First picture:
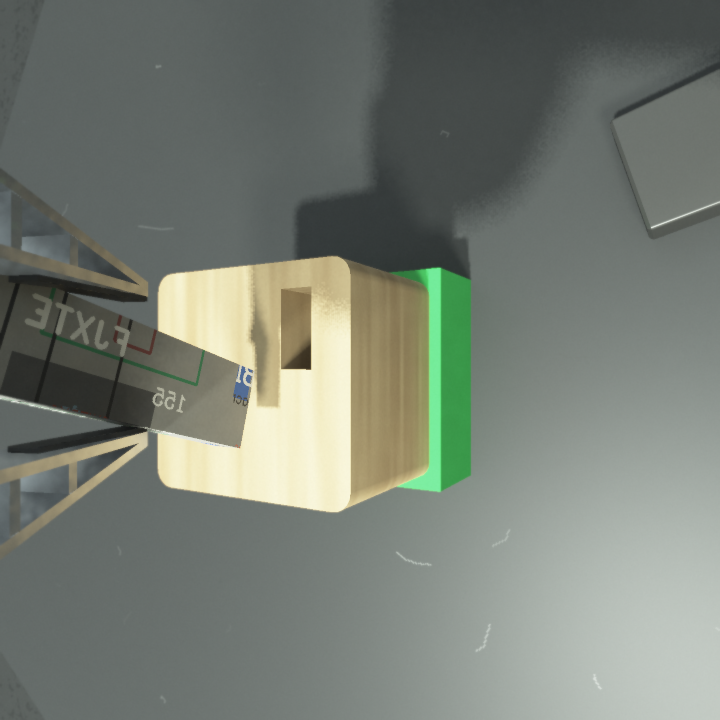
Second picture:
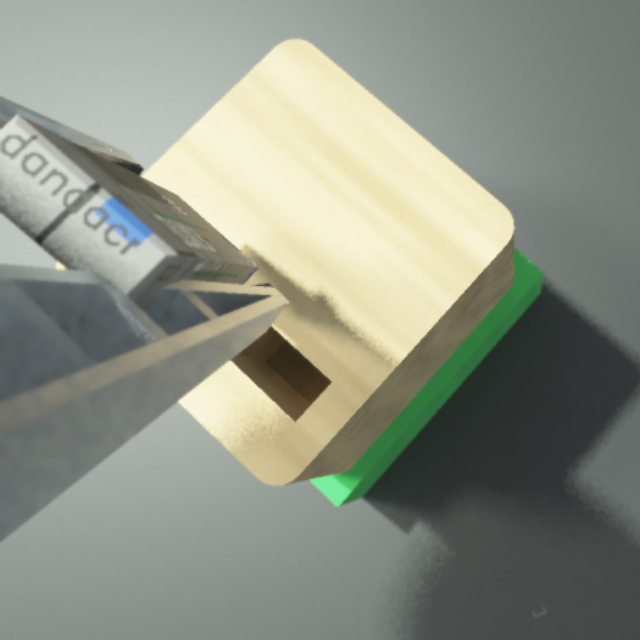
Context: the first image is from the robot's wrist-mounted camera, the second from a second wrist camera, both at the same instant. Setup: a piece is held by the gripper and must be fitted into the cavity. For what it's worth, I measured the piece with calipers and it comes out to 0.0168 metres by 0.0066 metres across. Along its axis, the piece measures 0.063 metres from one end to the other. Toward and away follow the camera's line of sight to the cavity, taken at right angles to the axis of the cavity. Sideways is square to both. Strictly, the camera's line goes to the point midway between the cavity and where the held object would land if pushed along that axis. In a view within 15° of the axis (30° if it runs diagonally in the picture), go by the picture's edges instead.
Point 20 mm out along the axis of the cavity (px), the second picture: (232, 351)
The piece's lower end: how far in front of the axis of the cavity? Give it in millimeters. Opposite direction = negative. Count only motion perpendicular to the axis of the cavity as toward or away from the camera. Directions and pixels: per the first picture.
-7.4
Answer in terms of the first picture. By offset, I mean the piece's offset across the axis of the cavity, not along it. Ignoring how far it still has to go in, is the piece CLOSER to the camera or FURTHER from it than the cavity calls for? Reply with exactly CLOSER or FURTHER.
FURTHER
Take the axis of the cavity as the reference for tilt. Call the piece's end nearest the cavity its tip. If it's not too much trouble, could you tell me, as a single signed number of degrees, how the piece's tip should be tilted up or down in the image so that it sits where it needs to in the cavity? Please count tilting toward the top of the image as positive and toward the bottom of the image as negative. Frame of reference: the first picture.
+16°
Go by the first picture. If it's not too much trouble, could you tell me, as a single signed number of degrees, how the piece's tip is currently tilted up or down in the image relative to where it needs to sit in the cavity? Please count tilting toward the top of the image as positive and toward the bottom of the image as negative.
-16°
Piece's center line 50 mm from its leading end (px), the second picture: (111, 225)
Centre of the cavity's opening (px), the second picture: (273, 364)
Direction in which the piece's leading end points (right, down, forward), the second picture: [-0.20, 0.06, 0.98]
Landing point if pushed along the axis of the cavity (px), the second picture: (229, 262)
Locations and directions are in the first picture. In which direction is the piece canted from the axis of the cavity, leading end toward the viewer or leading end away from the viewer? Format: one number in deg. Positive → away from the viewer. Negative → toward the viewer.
+1
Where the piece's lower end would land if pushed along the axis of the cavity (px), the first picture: (271, 405)
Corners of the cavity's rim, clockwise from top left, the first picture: (281, 288), (311, 286), (311, 369), (281, 369)
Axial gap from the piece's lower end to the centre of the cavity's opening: 11.5 mm
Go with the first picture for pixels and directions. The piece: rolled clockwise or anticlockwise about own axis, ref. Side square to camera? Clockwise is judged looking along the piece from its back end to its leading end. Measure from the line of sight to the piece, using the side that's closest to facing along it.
Anticlockwise
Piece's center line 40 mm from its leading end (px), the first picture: (71, 356)
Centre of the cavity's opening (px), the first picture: (296, 328)
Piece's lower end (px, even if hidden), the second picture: (204, 247)
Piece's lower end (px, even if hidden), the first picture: (237, 409)
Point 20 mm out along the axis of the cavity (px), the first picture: (235, 323)
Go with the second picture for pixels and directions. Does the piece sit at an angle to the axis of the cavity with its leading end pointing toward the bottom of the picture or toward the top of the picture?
Up
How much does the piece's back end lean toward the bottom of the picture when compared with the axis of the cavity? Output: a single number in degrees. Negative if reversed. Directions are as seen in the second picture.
+5
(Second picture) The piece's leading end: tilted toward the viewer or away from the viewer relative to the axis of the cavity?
Away
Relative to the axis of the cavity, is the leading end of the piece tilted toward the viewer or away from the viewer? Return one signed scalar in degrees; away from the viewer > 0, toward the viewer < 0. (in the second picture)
+15
